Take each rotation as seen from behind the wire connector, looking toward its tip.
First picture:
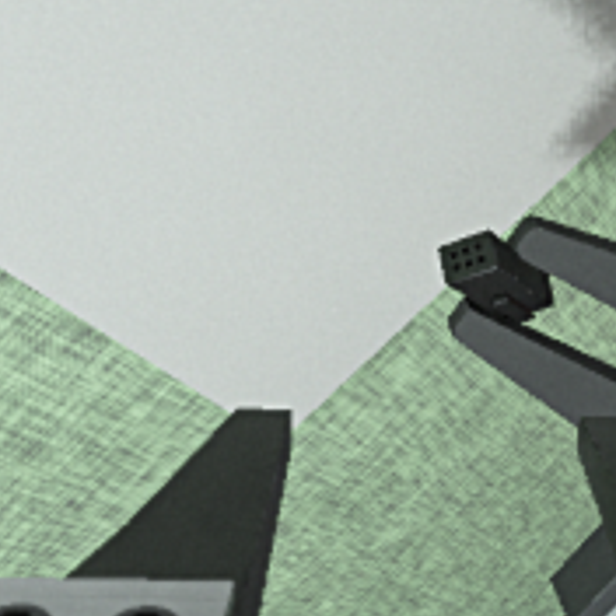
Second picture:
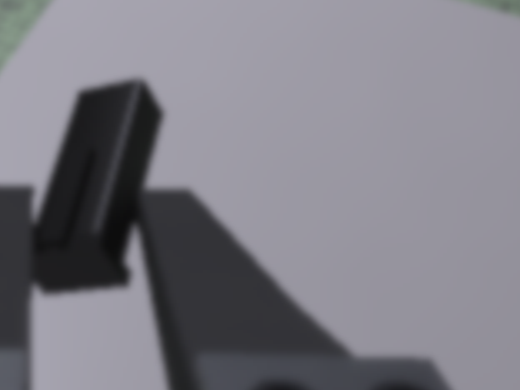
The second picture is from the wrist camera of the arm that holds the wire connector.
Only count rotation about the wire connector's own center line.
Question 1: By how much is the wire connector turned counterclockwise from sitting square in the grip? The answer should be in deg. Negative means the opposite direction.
+30
